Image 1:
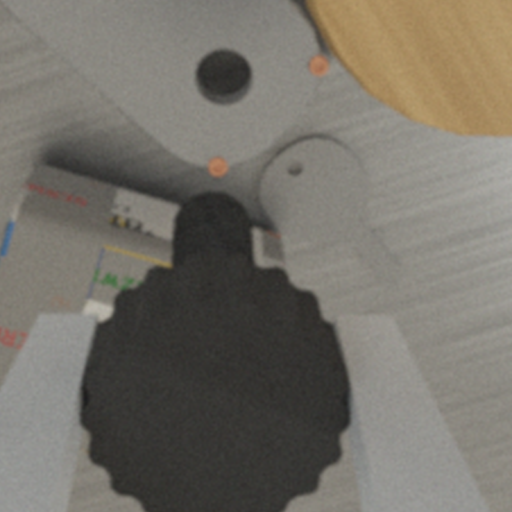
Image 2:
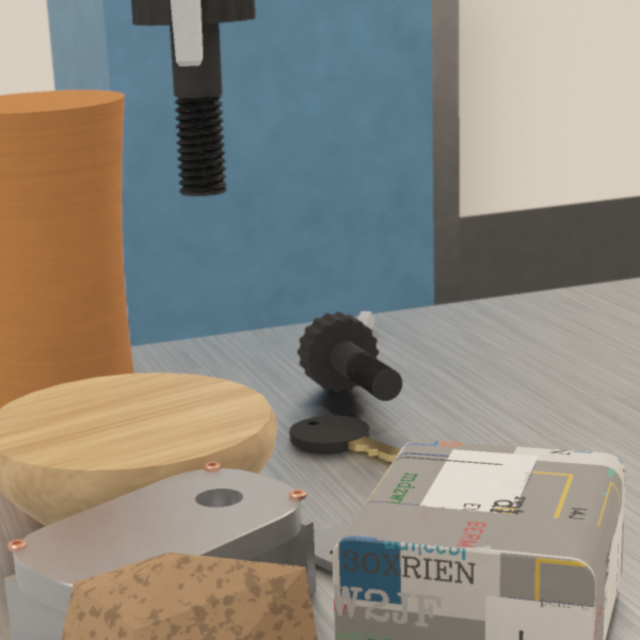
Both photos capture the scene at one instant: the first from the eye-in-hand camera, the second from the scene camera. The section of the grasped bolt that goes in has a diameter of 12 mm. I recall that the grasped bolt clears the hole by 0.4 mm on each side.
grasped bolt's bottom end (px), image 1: (212, 225)
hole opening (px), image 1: (223, 77)
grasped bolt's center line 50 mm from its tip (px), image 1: (216, 413)
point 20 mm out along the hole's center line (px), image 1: (224, 103)
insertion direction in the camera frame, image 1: [-0.03, -0.39, 0.92]
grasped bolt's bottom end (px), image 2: (203, 192)
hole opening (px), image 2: (219, 497)
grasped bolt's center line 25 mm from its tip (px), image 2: (197, 87)
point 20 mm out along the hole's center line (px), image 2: (214, 426)
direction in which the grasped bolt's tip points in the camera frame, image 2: [0.05, 0.95, 0.31]
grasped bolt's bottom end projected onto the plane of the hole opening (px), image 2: (222, 500)
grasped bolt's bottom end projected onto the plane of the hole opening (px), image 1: (215, 81)

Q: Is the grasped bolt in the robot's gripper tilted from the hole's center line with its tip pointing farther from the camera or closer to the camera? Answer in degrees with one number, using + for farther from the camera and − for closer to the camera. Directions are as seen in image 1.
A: -0.5

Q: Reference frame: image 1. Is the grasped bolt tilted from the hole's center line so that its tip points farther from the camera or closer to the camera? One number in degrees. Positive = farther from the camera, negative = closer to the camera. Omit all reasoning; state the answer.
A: -0.5

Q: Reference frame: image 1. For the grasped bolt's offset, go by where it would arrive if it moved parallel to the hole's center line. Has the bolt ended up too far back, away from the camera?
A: Yes

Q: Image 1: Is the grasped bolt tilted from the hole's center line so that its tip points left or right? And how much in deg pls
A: left, 1.0°

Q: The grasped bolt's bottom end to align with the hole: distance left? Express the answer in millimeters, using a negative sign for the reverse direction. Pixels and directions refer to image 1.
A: -2

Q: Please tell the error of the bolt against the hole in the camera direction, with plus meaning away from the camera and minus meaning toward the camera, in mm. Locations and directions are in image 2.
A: -2 mm
